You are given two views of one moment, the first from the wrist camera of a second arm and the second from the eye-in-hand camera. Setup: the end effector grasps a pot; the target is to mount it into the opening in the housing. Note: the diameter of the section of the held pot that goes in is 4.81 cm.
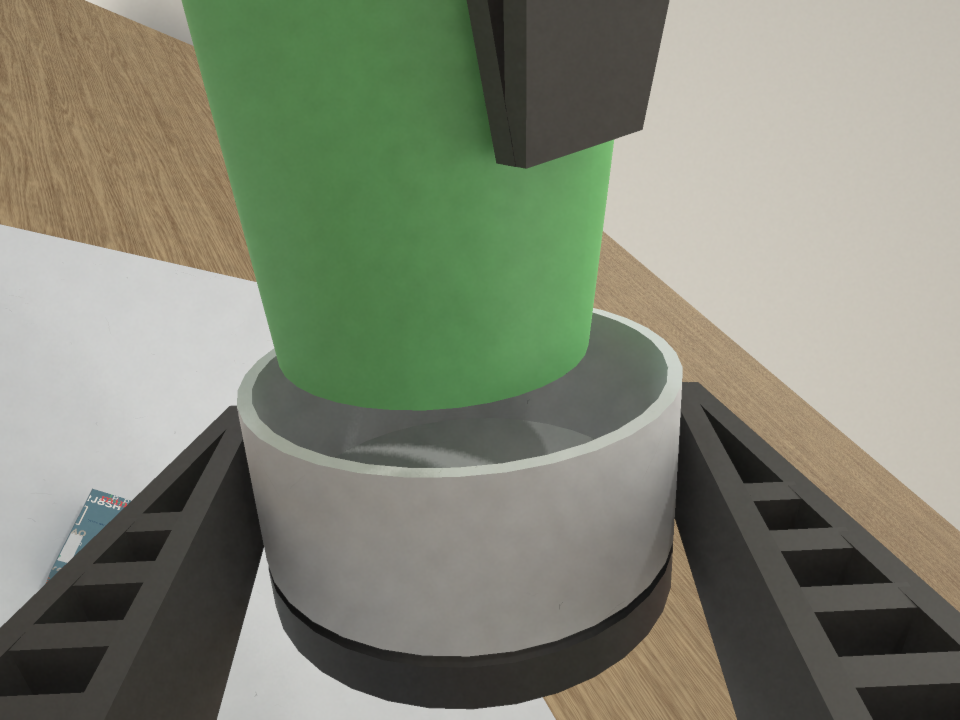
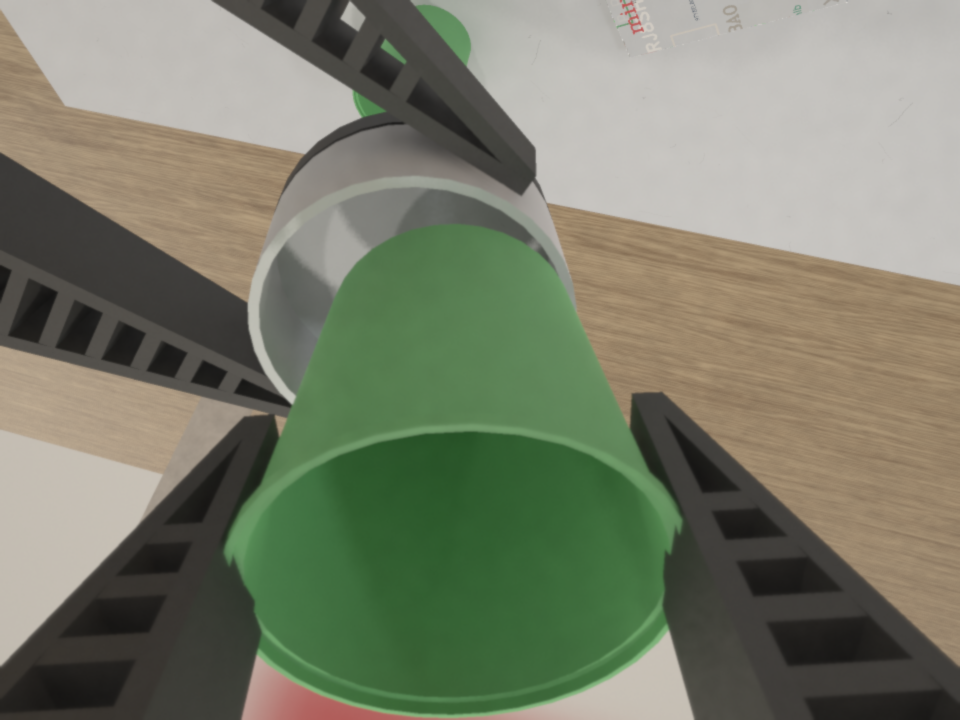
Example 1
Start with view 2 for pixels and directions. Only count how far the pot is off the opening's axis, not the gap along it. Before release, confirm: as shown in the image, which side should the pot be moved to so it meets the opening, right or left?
Left
